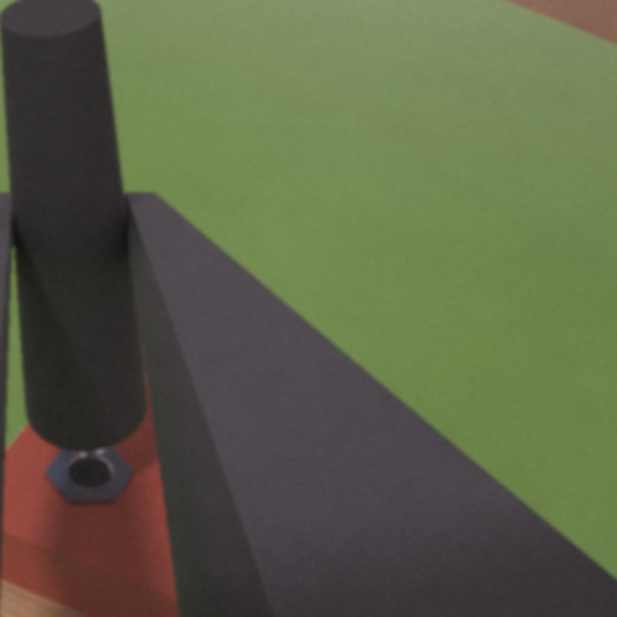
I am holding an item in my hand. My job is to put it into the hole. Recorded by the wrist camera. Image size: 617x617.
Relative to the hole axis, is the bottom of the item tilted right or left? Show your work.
Bottom at (89,443)
50 mm back along its center line: (72,250)
If it were straight, that would be at (103,229)
The difference has a component of 29.1 px left
At about 6.22 px/mm, that's 29.1 / 6.22 = 4.7 mm
Its tail end leans asin(4.7 / 50) = 5° that way, so its bottom points right
Answer: Right
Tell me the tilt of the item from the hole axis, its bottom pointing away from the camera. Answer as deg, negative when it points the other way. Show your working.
If it were straight, the item would be seen about 44° from end-on
It's seen about 38° from end-on
Its tail end leans 44 - 38 = 6° closer to the camera, so its bottom points farther from the camera
Answer: 6
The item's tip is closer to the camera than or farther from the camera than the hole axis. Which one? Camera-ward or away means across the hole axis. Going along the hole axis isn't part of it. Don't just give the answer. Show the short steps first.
Bottom at (89,443), hole at (89,470)
Gap along the axis ≈ 5.7 mm
Pushed straight in, it lands at (88,462)
Its miss has a component of 8.2 px farther from the camera
Scale that way ≈ 3.62 px/mm
Offset = 8.2 / 3.62 = 2.3 mm
Answer: Farther
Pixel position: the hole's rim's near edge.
(88,486)
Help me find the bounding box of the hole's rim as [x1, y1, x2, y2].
[67, 455, 111, 486]
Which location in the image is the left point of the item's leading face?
(70,443)
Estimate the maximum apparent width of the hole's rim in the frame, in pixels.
44
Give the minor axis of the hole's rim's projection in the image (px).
31
